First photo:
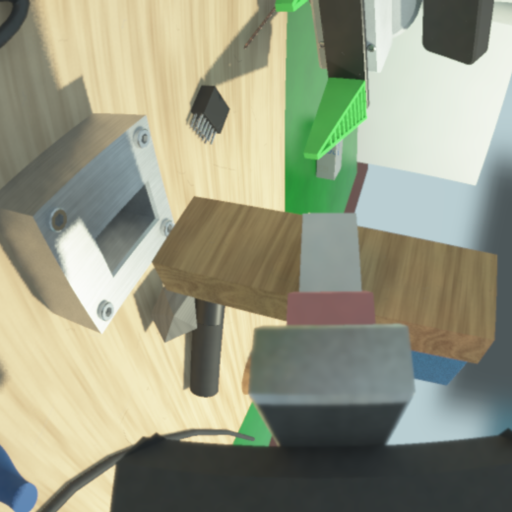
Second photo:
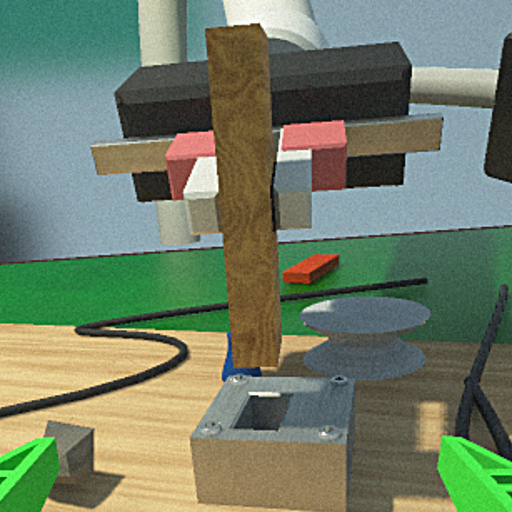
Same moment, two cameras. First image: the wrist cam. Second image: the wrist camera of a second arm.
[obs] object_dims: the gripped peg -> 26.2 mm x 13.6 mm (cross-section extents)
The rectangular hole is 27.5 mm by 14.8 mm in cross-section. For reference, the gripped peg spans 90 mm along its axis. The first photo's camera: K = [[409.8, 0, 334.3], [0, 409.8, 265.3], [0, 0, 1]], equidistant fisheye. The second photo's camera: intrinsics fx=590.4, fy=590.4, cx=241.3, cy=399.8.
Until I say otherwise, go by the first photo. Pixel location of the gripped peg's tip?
(179, 242)
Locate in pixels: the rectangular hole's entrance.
(130, 227)
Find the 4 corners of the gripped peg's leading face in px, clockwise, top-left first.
(194, 195), (204, 226), (166, 290), (151, 261)
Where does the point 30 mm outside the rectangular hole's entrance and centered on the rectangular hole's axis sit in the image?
(208, 245)
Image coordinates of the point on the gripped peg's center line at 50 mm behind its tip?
(343, 277)
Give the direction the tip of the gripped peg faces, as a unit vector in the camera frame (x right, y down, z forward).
[-0.97, -0.20, 0.15]
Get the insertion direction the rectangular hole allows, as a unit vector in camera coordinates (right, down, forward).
[-0.97, -0.21, 0.15]
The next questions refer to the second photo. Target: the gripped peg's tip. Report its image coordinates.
(259, 352)
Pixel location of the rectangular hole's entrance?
(262, 409)
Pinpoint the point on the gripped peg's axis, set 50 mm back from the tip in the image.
(248, 191)
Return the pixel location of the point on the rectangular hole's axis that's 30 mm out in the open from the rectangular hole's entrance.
(257, 324)
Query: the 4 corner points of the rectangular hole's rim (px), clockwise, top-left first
(250, 392), (290, 393), (277, 429), (232, 427)
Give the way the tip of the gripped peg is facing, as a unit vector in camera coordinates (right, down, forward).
[0.07, 0.91, 0.41]
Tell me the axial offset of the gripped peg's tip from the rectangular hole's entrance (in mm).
20.3 mm
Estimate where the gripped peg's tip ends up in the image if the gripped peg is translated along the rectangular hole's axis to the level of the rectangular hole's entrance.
(262, 408)
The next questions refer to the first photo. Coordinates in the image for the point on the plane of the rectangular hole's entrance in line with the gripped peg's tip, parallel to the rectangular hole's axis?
(128, 230)
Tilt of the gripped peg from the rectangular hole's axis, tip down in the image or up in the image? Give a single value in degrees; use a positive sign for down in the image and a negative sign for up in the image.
0
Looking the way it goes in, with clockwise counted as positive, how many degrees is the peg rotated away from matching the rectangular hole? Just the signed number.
-6
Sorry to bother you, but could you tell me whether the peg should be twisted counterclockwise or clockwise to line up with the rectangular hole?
Clockwise
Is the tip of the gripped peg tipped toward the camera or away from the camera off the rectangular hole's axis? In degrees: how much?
0 deg
